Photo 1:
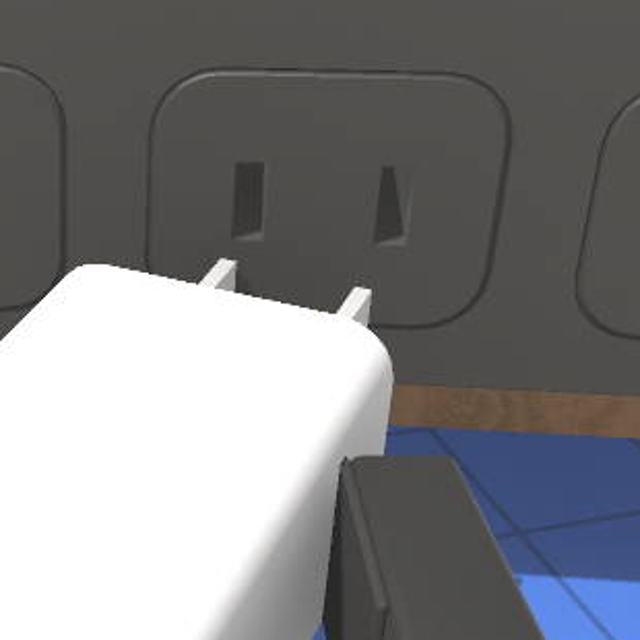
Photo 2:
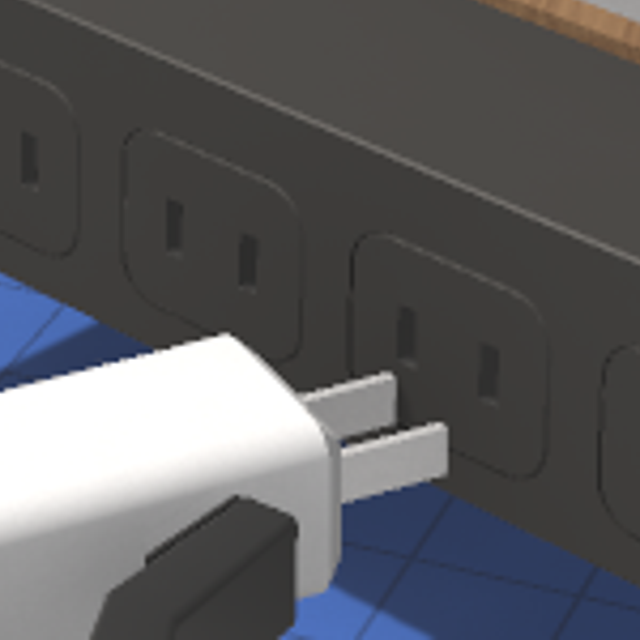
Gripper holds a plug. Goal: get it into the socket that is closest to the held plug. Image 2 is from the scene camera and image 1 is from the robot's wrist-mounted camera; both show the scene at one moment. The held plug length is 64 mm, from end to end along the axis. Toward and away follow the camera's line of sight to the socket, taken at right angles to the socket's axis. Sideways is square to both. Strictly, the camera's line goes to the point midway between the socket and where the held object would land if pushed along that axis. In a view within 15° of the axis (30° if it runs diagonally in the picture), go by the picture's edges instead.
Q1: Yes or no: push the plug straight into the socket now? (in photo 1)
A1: No. Tilt the plug's tail end 20.1° right, pivoting on its tip. Shift the plug 2.8 mm right and 8.5 mm toward the camera. Then push it straight in.
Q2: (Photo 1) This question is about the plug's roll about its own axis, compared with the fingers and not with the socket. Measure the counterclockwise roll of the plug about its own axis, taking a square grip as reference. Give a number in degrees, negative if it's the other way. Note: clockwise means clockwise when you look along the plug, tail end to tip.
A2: +0.4
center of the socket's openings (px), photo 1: [321, 204]
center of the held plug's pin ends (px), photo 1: [293, 302]
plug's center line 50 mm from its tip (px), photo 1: [48, 627]
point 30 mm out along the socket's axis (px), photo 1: [331, 377]
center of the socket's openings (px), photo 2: [447, 355]
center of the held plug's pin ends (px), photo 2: [419, 422]
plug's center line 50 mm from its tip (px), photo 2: [35, 526]
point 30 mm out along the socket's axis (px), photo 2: [274, 449]
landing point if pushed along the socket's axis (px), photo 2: [433, 414]
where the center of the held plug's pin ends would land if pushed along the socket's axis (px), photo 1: [293, 289]
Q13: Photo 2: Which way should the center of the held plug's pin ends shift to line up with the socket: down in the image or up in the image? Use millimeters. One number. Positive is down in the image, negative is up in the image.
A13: -5.3
